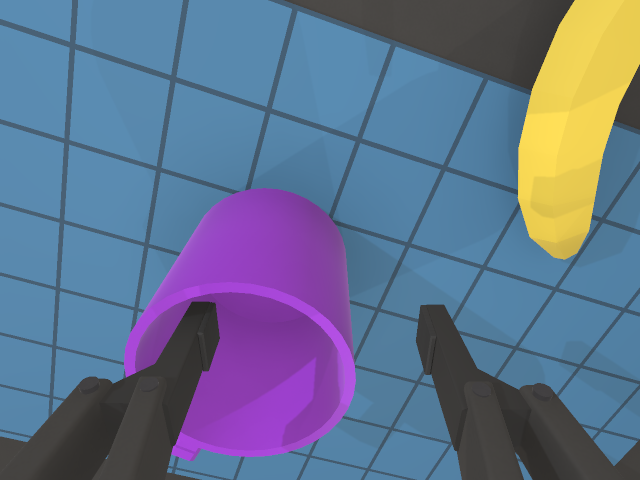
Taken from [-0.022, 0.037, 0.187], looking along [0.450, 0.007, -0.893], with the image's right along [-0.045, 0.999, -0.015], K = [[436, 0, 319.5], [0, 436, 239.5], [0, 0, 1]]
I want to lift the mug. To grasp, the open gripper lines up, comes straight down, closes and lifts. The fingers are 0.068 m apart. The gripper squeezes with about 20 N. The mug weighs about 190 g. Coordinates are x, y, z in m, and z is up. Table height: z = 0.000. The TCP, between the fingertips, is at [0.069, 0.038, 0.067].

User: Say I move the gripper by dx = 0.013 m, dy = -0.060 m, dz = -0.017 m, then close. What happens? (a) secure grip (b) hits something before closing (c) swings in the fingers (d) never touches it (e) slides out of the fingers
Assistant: a

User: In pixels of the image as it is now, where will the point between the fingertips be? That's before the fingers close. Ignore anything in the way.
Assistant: [162, 315]

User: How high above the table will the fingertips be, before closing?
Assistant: 0.050 m

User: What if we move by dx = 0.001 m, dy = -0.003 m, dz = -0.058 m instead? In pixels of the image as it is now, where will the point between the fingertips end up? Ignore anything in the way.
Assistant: [313, 244]

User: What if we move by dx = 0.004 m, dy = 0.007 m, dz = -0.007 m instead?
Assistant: [335, 319]

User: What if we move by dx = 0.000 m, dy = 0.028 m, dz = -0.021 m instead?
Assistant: [391, 291]

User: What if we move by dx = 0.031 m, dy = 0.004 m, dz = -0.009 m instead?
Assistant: [325, 372]
